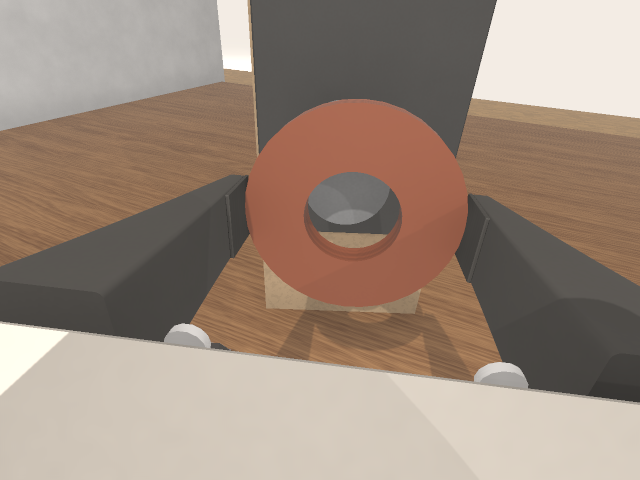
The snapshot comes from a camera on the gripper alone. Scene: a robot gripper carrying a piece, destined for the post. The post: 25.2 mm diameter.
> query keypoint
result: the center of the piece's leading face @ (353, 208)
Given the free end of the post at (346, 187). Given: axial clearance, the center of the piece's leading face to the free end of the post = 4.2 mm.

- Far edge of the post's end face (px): (351, 224)
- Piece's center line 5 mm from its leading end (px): (352, 215)
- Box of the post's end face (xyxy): [304, 146, 390, 224]
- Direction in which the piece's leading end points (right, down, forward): [0.12, -0.47, 0.87]
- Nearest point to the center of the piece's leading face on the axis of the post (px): (347, 194)
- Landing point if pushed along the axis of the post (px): (352, 201)
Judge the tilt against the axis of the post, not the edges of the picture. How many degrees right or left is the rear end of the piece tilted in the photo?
5° left.
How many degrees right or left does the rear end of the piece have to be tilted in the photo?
5° right.
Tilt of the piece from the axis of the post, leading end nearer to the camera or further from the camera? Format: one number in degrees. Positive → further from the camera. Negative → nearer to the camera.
+6
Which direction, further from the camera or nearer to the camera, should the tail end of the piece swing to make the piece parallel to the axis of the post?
Further
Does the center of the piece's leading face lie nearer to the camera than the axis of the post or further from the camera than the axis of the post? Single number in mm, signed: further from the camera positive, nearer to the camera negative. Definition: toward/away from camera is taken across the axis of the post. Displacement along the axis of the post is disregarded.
+4.7
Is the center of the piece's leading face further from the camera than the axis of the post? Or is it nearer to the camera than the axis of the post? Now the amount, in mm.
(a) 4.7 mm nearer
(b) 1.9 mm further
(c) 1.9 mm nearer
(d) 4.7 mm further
d
